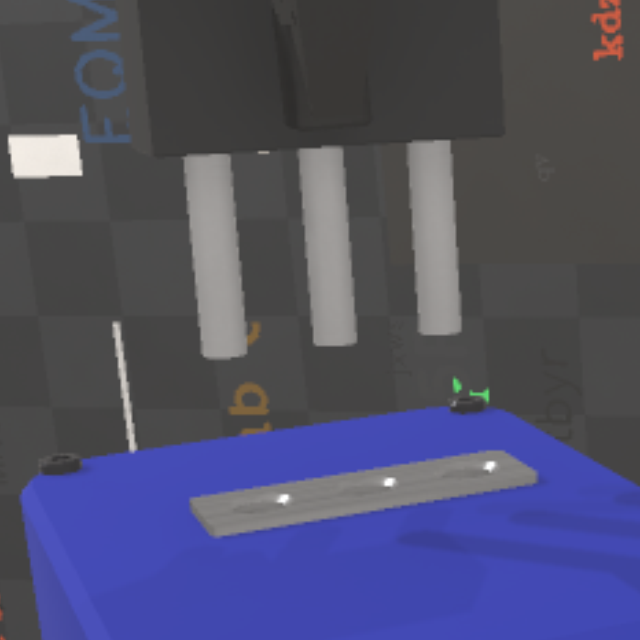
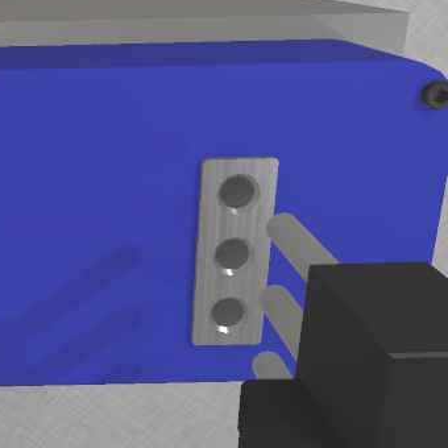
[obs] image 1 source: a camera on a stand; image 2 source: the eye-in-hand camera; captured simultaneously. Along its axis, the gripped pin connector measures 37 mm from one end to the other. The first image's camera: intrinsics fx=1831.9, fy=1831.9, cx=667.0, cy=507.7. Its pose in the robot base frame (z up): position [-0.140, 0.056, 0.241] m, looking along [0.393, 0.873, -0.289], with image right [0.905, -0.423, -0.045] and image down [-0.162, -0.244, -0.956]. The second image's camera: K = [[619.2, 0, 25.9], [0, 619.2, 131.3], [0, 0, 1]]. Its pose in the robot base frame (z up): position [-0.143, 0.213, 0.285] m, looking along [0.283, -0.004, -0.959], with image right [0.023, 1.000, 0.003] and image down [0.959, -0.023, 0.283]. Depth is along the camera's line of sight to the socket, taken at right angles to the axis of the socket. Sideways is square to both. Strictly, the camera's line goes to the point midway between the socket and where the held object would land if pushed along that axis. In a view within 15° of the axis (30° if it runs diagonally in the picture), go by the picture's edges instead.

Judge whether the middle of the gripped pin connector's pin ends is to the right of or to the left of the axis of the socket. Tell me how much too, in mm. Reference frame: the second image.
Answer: 1.5 mm right

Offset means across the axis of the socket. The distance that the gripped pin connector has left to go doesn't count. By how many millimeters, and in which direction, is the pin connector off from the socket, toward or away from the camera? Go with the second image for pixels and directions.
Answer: 0.8 mm toward the camera

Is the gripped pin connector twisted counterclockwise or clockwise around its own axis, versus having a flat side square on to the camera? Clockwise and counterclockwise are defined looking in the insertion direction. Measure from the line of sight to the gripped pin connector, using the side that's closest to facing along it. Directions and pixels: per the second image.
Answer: Clockwise

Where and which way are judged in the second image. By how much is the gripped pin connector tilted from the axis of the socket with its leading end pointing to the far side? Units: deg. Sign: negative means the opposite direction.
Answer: -1

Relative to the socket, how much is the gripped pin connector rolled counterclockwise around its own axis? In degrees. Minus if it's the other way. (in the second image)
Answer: 0
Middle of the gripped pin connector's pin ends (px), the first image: x=335, y=342
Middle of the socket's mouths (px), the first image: x=365, y=485
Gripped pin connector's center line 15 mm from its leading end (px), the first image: x=324, y=204
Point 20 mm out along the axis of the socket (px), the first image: x=347, y=309
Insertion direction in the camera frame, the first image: [0.05, 0.96, 0.29]
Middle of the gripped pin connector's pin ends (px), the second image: x=273, y=298
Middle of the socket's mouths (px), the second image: x=233, y=256
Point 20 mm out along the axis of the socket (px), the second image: x=277, y=320
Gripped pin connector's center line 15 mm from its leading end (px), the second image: x=319, y=362
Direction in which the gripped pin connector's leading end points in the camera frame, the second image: [-0.01, -0.31, 0.95]
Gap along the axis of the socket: 16.4 mm
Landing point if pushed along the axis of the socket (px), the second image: x=238, y=248
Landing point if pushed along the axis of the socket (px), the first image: x=349, y=486
